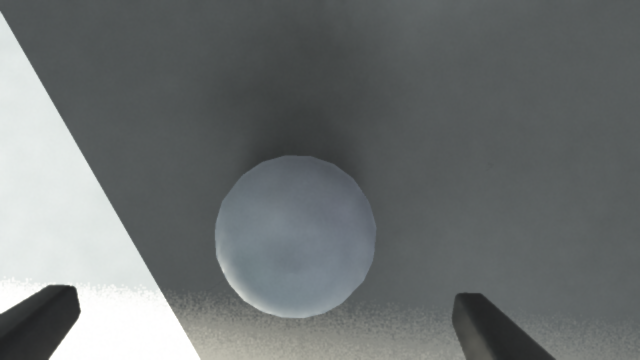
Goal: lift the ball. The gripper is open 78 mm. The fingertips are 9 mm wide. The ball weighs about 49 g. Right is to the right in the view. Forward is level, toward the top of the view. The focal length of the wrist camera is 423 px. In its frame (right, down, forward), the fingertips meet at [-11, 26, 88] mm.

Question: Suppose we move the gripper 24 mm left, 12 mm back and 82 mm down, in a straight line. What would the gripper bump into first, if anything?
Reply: The ball

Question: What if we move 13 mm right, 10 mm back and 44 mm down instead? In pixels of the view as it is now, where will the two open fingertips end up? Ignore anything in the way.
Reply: [203, 240] and [450, 246]
